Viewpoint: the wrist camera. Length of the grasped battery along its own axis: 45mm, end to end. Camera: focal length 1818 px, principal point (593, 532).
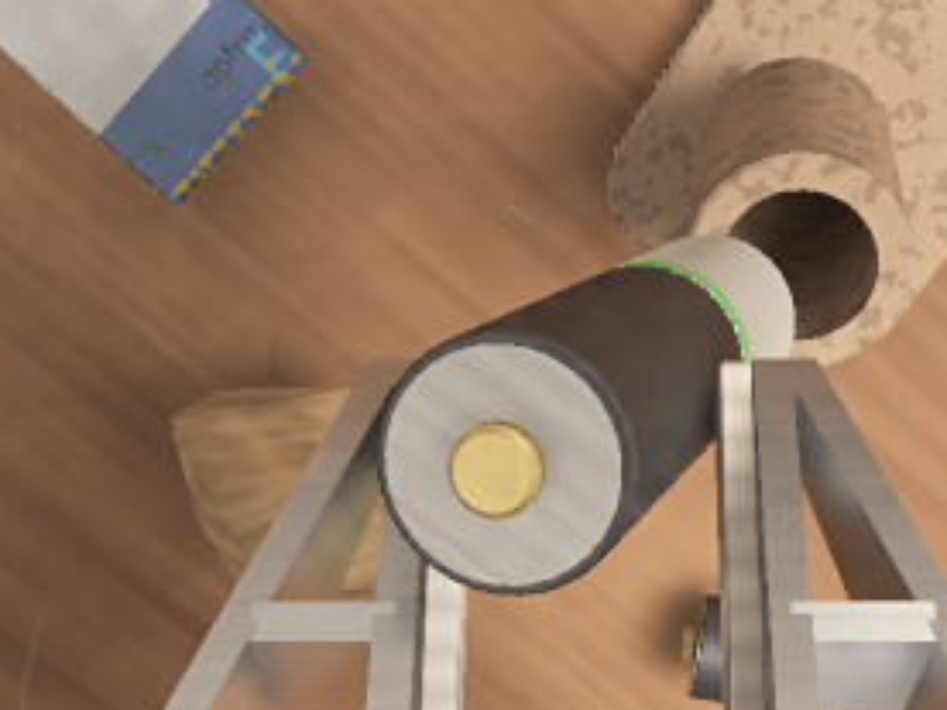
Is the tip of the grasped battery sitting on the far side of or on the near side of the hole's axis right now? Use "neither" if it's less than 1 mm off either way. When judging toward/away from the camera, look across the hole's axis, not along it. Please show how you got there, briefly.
Tip at (710, 320), hole at (799, 266)
Gap along the axis ≈ 23.5 mm
Pushed straight in, it lands at (721, 204)
Its miss has a component of 60.9 px to the near side
Scale that way ≈ 13.22 px/mm
Offset = 60.9 / 13.22 = 4.6 mm
Answer: Near side
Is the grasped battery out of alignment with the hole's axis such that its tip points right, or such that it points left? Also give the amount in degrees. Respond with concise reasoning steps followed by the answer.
Tip at (710, 320)
30 mm back along its center line: (590, 404)
If it were straight, that would be at (688, 551)
The difference has a component of 99.2 px left
At about 21.74 px/mm, that's 99.2 / 21.74 = 4.6 mm
Its tail end leans asin(4.6 / 30) = 9° that way, so its tip points right
Answer: 9° right
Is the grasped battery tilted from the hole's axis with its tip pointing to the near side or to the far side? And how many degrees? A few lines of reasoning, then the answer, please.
Tip at (710, 320)
30 mm back along its center line: (590, 404)
If it were straight, that would be at (688, 551)
The difference has a component of 133.6 px to the near side
At about 19.61 px/mm, that's 133.6 / 19.61 = 6.8 mm
Its tail end leans asin(6.8 / 30) = 13° that way, so its tip points to the far side
Answer: 13° to the far side
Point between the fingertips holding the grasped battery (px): (593, 382)
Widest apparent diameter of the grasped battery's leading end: 165 px
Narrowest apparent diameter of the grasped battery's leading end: 161 px
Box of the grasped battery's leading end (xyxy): [629, 237, 792, 401]
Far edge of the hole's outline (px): (796, 340)
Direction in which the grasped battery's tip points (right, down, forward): [0.24, -0.24, 0.94]
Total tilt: 16°
